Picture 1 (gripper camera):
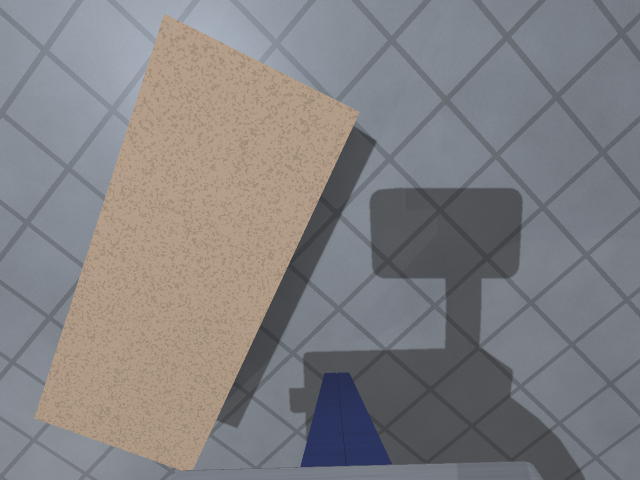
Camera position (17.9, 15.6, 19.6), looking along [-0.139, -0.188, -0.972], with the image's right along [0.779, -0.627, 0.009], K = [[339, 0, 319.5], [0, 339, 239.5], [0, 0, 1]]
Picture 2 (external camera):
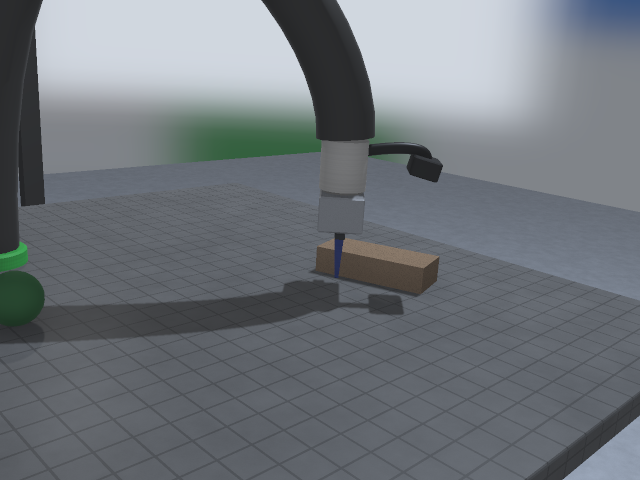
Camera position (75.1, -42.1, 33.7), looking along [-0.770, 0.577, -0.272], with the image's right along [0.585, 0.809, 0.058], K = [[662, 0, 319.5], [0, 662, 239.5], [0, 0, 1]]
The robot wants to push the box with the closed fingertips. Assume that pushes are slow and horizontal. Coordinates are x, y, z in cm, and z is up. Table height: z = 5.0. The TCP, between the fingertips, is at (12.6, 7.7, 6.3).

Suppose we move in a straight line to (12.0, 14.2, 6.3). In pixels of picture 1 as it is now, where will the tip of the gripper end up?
(228, 276)

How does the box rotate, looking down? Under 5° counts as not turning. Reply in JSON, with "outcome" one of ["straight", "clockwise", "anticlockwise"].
{"outcome": "straight"}

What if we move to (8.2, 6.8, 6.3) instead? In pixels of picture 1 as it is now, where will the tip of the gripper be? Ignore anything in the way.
(274, 442)
